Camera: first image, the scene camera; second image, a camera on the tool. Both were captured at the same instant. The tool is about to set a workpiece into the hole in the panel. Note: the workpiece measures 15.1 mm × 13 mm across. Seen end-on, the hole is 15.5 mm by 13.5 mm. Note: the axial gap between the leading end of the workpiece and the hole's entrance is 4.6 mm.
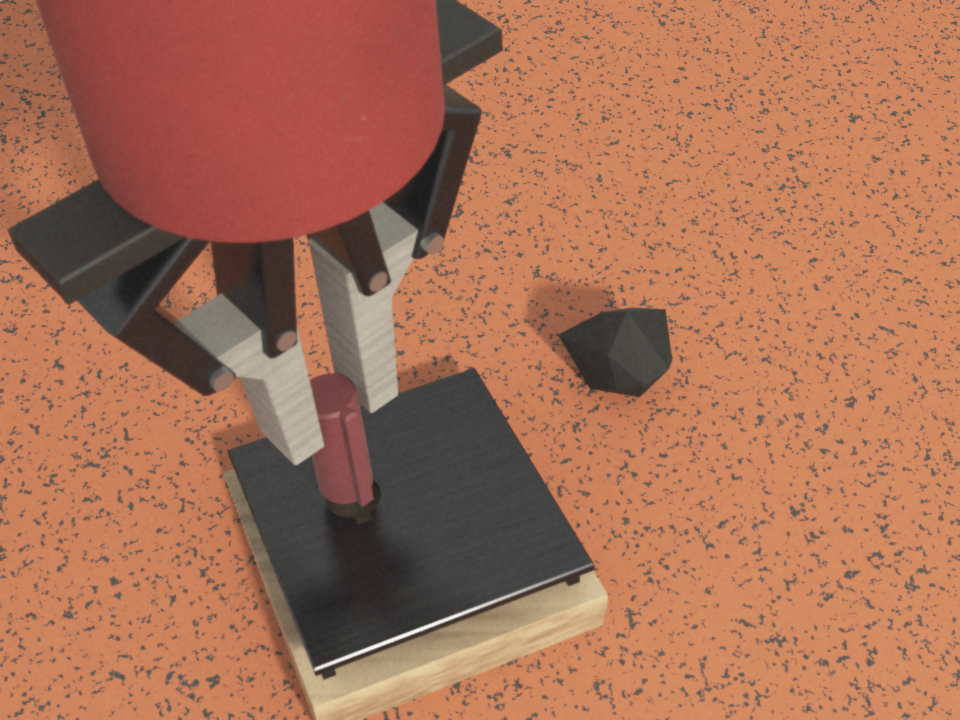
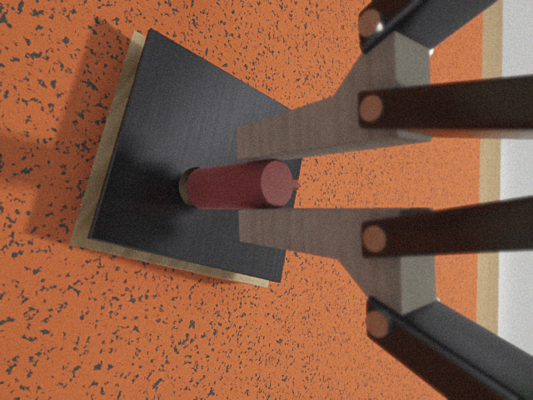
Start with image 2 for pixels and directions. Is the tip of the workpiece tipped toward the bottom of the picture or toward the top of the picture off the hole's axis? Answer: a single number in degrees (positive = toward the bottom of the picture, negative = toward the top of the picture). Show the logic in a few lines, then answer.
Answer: Tip at (202, 188)
30 mm back along its center line: (267, 184)
If it were straight, that would be at (260, 177)
The difference has a component of 7.7 px toward the bottom of the picture
At about 3.83 px/mm, that's 7.7 / 3.83 = 2.0 mm
Its tail end leans asin(2.0 / 30) = 4° that way, so its tip points toward the top of the picture
=> -4

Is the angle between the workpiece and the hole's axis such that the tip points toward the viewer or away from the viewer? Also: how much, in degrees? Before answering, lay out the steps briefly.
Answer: Tip at (202, 188)
30 mm back along its center line: (267, 184)
If it were straight, that would be at (260, 177)
The difference has a component of 5.3 px away from the viewer
At about 2.96 px/mm, that's 5.3 / 2.96 = 1.8 mm
Its tail end leans asin(1.8 / 30) = 3° that way, so its tip points toward the viewer
=> 3° toward

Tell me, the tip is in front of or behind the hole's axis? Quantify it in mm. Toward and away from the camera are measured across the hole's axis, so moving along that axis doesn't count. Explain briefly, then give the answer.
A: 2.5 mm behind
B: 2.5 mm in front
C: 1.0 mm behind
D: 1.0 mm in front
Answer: Image 2: tip at (202, 188), hole at (197, 187)
Image 1: tip at (346, 483), hole at (353, 495)
Let g be the gap along the axis, d the offset away from image 2's camera, and s the offset downward in image 2
s ≈ 0.6 mm
In image 2 it looks 1.4 mm out along the axis: 0.5 g + 0.87 d = 1.4
In image 1 it looks 3.3 mm out along the axis: 0.65 g - 0.59 d - 0.47 s = 3.3
Solving: g = 4.6 mm, d = -1.0 mm
=> D

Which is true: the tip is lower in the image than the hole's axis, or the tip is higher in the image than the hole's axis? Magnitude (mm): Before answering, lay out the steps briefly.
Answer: Tip at (202, 188), hole at (197, 187)
Gap along the axis ≈ 4.6 mm
Pushed straight in, it lands at (195, 189)
Its miss has a component of 1.8 px toward the bottom of the picture
Scale that way ≈ 3.07 px/mm
Offset = 1.8 / 3.07 = 0.6 mm
=> 0.6 mm lower

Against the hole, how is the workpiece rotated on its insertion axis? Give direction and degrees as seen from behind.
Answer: Anticlockwise 18°
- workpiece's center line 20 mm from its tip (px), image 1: (335, 432)
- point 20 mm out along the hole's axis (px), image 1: (343, 440)
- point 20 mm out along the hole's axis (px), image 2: (232, 180)
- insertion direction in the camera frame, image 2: [-0.63, 0.07, 0.77]
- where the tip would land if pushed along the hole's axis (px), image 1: (348, 495)
